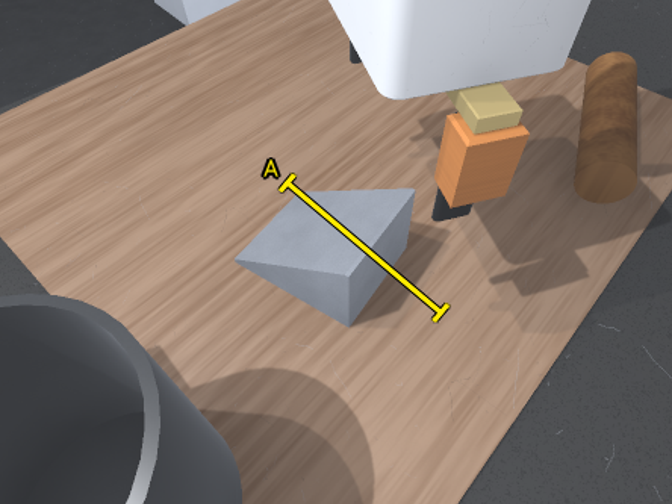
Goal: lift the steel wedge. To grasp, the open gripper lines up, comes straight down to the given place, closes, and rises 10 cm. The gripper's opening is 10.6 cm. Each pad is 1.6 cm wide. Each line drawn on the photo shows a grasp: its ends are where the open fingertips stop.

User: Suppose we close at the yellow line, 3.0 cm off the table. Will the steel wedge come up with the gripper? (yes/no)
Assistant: no
